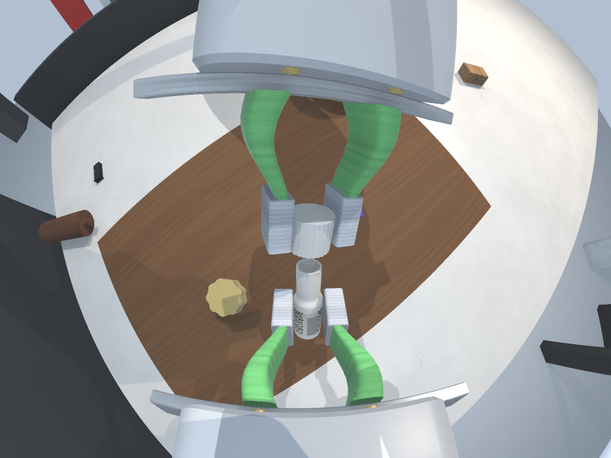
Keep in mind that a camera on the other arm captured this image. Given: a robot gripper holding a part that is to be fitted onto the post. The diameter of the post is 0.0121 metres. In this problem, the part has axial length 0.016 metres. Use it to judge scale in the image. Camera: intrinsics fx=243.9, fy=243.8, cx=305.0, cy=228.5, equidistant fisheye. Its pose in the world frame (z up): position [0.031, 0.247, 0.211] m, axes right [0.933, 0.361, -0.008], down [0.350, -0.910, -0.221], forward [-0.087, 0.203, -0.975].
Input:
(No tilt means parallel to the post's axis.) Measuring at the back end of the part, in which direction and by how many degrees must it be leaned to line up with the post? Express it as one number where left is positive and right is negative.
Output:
+5°

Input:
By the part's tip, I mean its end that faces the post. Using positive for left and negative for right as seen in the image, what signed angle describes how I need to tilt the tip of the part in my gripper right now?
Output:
-5°
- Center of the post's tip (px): (308, 265)
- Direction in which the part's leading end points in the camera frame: [-0.10, 0.85, 0.51]

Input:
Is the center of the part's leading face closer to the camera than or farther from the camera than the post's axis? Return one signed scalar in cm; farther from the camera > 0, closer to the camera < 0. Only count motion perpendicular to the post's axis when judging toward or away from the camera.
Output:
-0.1
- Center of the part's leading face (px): (308, 245)
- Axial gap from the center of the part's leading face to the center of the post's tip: 1.2 cm

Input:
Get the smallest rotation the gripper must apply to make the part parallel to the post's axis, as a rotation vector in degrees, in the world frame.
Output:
[1, -3, 4]

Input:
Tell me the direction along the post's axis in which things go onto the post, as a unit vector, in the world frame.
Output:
[0.25, -0.68, -0.69]
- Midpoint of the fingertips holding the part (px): (307, 239)
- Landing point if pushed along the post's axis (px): (307, 266)

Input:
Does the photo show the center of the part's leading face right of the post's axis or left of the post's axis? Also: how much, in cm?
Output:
0.1 cm left

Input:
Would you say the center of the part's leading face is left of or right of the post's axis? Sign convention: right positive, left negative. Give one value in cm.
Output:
-0.1
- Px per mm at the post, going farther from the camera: 1.4

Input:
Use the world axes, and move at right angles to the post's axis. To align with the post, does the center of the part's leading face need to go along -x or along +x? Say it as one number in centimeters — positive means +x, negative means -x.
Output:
0.0
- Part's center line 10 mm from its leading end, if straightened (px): (308, 225)
